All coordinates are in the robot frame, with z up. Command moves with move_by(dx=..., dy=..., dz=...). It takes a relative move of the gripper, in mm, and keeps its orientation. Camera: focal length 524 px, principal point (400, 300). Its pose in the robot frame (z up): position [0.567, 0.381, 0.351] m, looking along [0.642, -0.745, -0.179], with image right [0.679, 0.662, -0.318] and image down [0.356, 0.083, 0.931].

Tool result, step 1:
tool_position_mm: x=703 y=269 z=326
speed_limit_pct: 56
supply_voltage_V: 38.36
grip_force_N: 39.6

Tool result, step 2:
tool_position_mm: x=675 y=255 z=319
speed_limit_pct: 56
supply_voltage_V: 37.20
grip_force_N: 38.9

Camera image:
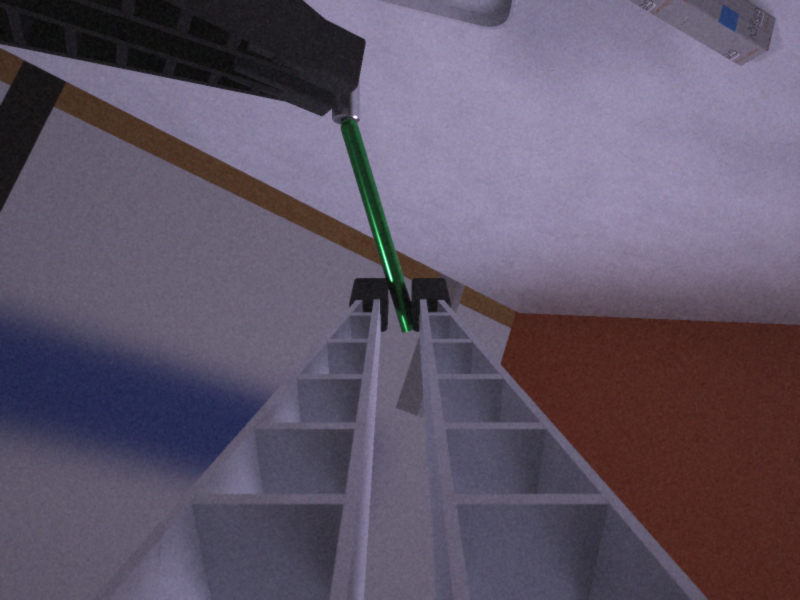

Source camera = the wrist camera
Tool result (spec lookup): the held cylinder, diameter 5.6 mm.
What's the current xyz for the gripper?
x=675 y=255 z=319
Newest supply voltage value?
37.20 V
